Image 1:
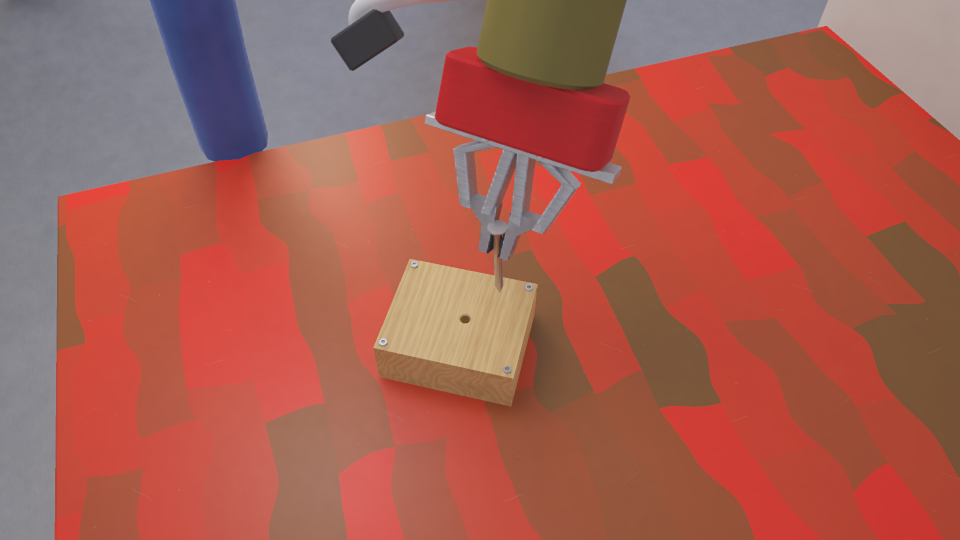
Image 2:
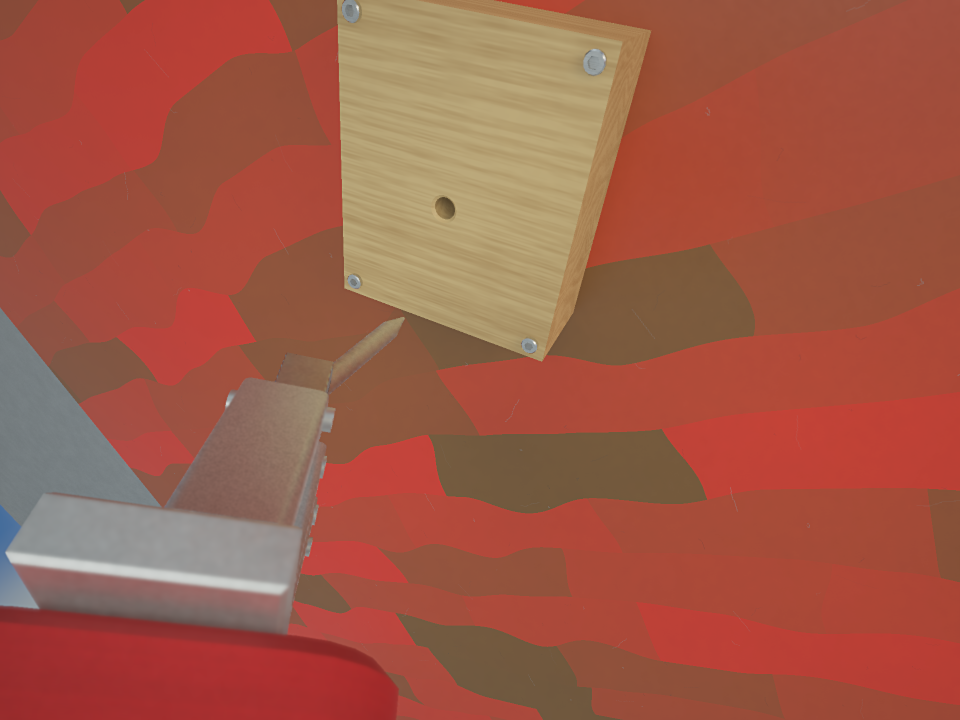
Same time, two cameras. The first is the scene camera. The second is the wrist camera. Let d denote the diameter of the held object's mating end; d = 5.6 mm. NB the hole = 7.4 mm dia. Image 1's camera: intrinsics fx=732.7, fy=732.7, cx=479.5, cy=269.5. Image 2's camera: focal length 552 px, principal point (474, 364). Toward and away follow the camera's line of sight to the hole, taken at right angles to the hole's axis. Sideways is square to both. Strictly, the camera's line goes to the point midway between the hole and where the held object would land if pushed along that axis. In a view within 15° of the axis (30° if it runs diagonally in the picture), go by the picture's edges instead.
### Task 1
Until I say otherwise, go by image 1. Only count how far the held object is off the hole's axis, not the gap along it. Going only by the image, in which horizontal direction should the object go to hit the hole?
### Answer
Leftward
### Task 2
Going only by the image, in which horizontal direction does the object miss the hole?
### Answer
Rightward
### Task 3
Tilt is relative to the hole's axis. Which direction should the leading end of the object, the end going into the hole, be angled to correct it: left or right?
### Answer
left
